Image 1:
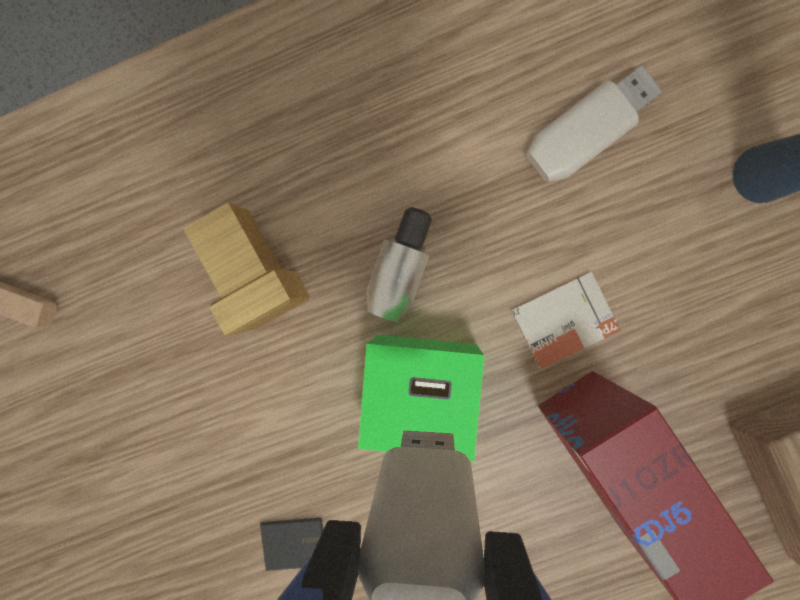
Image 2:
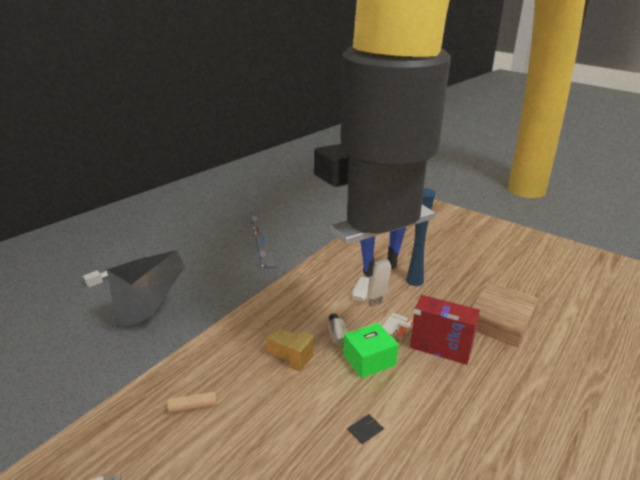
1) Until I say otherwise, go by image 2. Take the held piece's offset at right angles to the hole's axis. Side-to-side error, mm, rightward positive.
1.9 mm

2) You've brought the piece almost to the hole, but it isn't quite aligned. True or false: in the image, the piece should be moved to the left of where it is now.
True

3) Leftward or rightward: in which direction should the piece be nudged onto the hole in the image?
Leftward

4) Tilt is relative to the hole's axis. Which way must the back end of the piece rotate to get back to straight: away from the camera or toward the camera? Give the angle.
Away from the camera, 5.8°

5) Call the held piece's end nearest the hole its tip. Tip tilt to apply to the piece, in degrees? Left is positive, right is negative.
-3.7°

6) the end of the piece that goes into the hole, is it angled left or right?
left

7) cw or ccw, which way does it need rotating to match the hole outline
cw

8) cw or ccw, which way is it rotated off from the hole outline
ccw

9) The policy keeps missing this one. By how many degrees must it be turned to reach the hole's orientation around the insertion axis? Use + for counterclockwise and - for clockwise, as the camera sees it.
-2.7°

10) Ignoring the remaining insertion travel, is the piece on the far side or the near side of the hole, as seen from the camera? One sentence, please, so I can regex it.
It is on the near side.
